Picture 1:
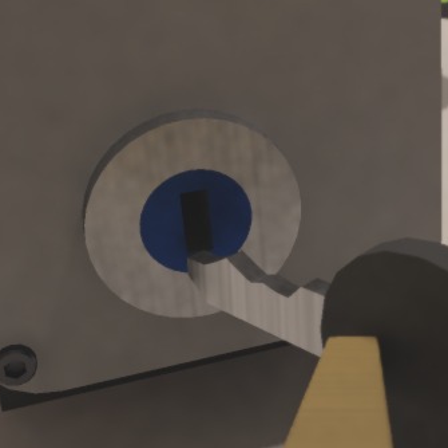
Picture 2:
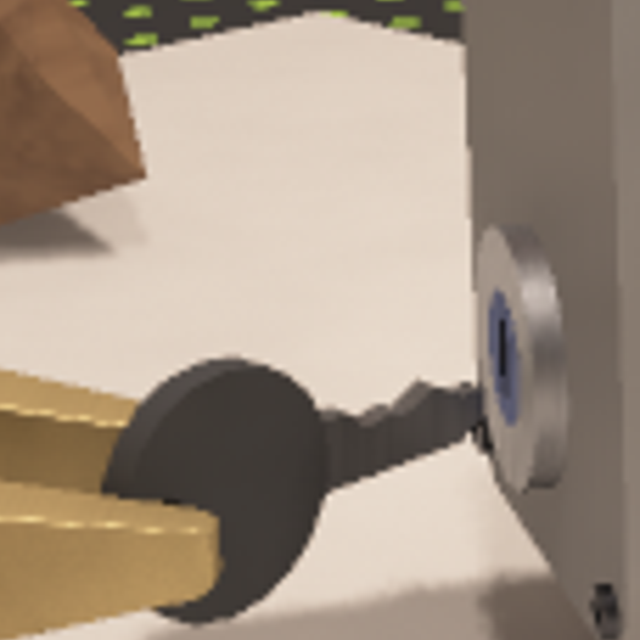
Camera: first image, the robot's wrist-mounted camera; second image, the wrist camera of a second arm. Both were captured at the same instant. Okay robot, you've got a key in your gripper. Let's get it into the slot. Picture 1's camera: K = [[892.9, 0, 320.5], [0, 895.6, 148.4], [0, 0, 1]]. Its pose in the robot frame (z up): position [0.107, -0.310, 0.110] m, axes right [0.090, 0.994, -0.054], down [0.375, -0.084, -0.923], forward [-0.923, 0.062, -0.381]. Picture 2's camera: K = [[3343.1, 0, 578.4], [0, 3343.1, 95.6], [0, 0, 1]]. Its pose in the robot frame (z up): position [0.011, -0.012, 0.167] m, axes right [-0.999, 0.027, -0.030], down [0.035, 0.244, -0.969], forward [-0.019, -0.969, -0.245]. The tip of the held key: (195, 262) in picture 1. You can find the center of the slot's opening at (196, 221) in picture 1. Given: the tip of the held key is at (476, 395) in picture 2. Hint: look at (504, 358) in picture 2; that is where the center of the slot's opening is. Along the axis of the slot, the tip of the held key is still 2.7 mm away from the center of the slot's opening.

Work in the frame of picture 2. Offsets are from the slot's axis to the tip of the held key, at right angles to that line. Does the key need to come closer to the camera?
Yes.

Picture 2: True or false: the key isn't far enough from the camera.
False

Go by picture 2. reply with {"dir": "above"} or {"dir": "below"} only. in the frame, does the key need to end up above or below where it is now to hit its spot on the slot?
{"dir": "above"}

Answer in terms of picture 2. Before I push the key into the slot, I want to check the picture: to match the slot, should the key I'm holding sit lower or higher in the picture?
higher

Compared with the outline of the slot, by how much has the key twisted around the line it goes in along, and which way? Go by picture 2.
Clockwise, 3°.

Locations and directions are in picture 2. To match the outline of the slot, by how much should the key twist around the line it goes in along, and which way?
Anticlockwise, 3°.

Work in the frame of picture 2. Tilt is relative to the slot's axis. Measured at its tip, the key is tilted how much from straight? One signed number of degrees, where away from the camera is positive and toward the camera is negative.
+30°

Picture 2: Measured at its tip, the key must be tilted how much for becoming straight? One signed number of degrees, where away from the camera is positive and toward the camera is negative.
-30°

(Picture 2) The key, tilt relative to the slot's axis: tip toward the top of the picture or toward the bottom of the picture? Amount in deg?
Up, 10°

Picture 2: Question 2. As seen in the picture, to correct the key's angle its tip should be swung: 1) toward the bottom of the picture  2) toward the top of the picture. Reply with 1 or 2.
1

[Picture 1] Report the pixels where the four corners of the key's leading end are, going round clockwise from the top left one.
(186, 257), (203, 250), (204, 267), (188, 275)

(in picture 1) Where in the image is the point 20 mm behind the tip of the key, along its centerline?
(327, 320)

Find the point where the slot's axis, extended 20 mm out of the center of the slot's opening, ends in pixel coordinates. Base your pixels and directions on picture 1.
(234, 308)

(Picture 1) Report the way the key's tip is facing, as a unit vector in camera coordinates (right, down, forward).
[-0.76, -0.22, 0.62]

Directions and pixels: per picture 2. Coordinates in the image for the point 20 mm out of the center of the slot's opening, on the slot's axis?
(299, 380)

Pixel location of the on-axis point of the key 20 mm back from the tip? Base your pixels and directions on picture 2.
(321, 452)

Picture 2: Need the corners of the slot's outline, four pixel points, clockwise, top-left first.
(499, 314), (506, 323), (509, 402), (502, 392)

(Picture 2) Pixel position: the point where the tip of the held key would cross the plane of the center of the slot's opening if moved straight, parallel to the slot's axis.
(503, 392)

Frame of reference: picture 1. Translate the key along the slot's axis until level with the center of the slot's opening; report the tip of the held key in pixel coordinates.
(191, 252)

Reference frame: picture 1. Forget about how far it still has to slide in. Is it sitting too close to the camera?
No
